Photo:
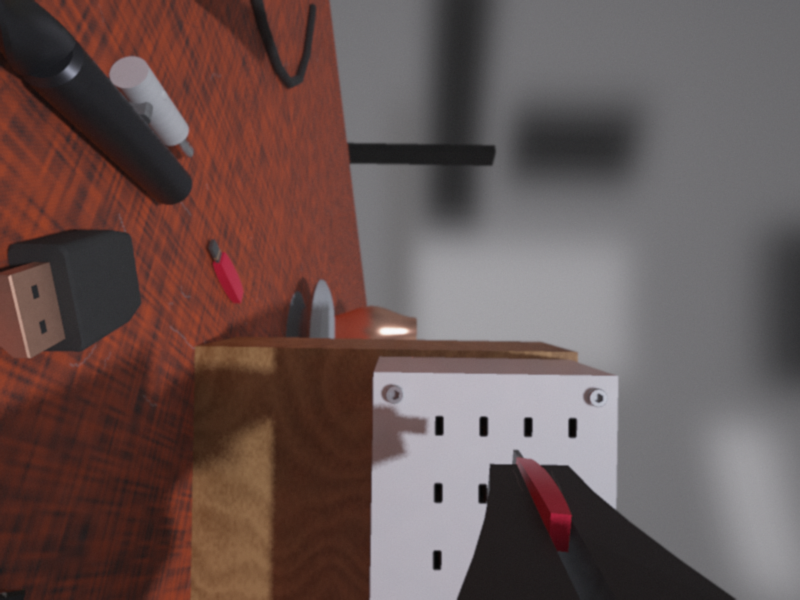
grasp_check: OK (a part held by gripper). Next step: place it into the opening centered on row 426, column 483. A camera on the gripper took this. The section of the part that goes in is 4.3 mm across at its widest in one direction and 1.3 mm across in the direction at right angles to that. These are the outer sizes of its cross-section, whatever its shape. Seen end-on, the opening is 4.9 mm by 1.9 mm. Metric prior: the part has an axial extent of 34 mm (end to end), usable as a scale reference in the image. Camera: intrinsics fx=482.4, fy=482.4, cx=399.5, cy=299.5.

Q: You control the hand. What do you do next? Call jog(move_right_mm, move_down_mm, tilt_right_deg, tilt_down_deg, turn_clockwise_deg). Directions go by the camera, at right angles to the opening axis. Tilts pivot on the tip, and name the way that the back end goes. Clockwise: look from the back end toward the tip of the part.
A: jog(-3.6, -2.2, 2, 0, -4)

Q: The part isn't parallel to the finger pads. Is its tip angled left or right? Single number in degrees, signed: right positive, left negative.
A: +2

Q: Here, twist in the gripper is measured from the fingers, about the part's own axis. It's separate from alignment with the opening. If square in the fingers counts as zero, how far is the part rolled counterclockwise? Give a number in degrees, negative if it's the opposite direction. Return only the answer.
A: -4
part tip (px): (515,458)
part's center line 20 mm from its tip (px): (537,495)
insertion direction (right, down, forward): [0.00, 0.00, 1.00]
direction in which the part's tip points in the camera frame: [0.04, 0.00, 1.00]
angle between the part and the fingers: 16 degrees
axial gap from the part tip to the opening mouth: 19 mm
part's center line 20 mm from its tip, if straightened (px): (542,495)
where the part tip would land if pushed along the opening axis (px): (497,434)
